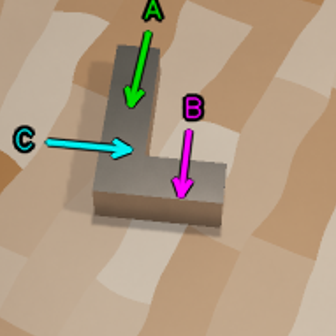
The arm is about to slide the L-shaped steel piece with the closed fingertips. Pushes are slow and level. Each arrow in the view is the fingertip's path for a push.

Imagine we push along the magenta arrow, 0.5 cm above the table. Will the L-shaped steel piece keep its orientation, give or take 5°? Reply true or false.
false
